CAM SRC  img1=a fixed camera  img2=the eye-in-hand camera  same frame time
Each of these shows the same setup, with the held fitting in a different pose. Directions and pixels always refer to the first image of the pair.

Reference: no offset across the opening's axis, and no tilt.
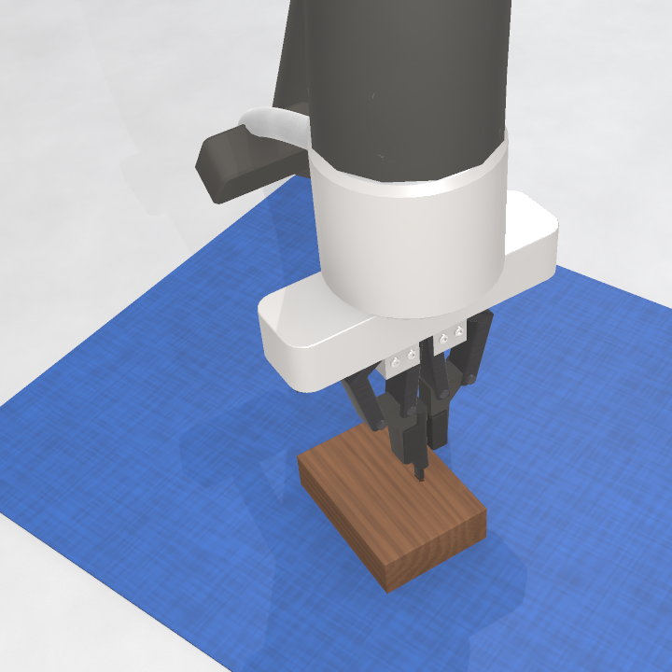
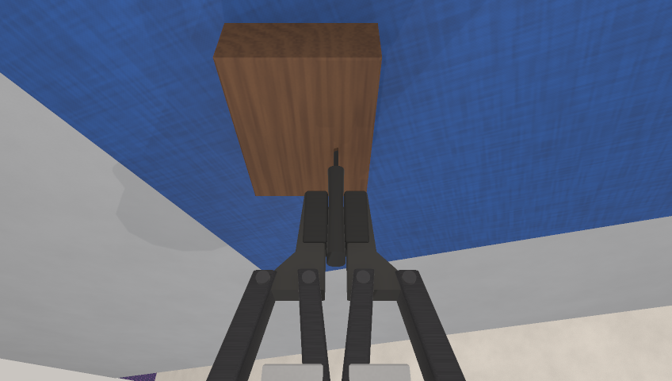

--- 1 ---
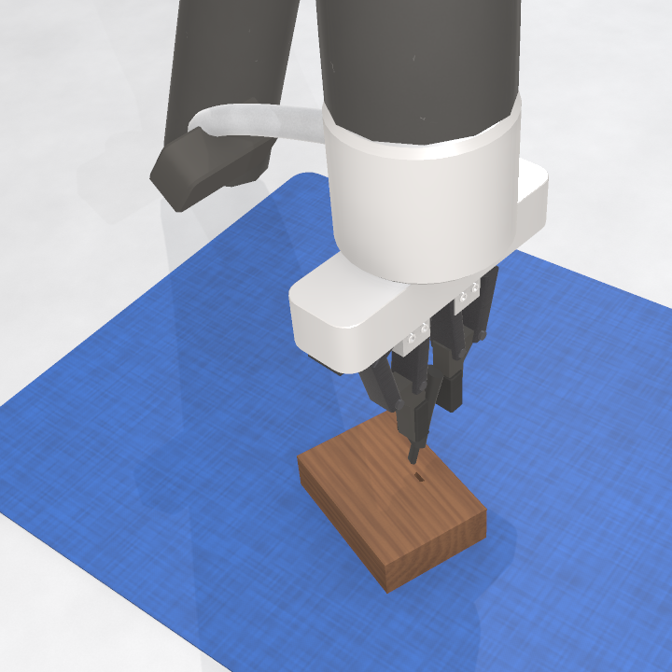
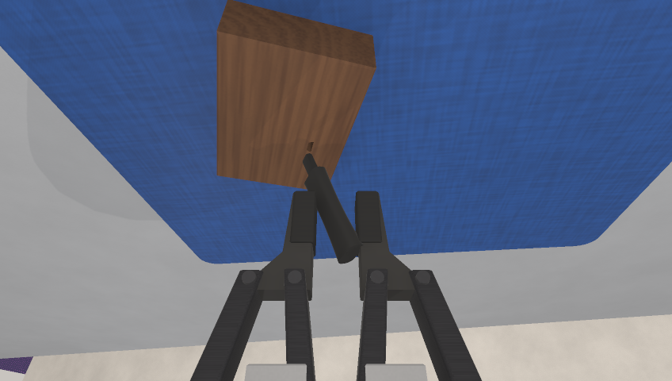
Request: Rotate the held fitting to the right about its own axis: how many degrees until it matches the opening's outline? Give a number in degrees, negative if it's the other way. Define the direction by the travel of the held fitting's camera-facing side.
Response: 13

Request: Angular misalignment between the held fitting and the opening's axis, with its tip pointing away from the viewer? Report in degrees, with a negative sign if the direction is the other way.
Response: -16
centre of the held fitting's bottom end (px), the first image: [411, 461]
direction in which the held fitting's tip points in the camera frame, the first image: [-0.18, 0.88, 0.44]

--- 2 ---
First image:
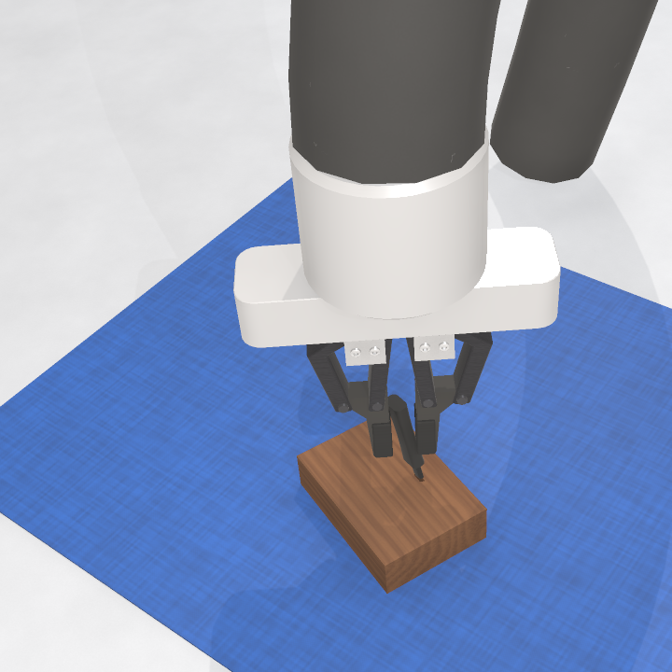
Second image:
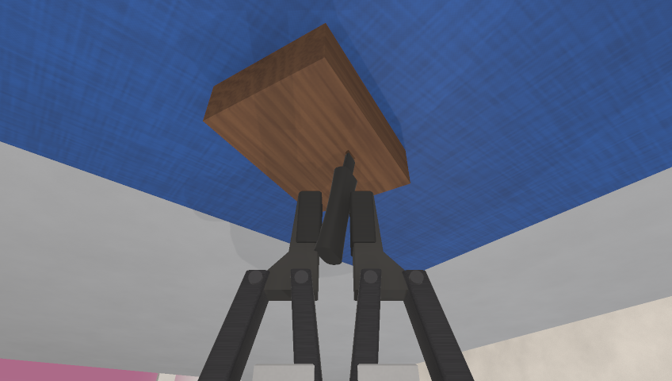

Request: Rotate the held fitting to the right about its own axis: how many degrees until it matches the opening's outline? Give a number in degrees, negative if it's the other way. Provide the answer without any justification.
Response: -1

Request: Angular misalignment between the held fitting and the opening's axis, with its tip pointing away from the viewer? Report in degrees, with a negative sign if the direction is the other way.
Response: -3
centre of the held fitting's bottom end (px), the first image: [418, 475]
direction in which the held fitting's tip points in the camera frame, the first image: [0.26, 0.74, 0.62]
